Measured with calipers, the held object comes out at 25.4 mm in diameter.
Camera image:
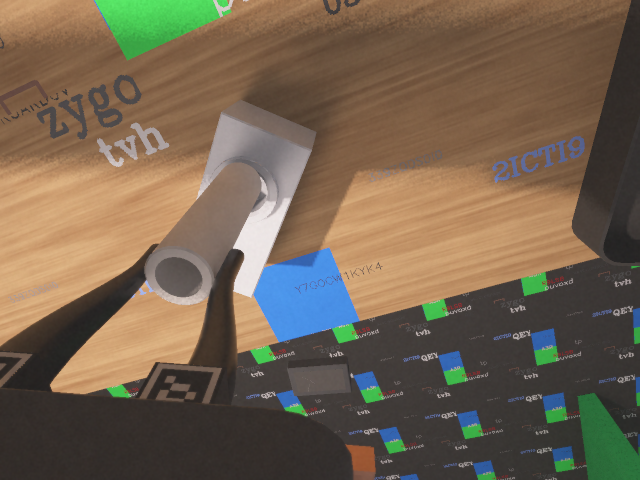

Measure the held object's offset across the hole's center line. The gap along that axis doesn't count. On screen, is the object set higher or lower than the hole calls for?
higher

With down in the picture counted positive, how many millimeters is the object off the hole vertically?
-6.2 mm

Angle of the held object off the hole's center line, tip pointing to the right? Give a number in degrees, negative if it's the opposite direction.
0

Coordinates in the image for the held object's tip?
(240, 183)

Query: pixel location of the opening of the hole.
(243, 192)

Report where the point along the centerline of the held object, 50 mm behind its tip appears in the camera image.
(217, 218)

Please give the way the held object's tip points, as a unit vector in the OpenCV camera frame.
[0.04, -0.46, 0.89]

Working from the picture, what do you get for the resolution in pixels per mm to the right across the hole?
1.7

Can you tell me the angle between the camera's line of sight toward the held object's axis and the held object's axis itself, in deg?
24 degrees

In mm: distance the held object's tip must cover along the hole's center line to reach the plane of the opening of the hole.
1.6 mm

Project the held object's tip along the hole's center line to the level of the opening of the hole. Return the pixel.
(240, 182)

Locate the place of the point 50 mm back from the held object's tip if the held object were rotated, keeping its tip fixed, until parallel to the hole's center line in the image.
(216, 218)

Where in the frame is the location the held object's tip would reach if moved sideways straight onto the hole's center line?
(242, 193)
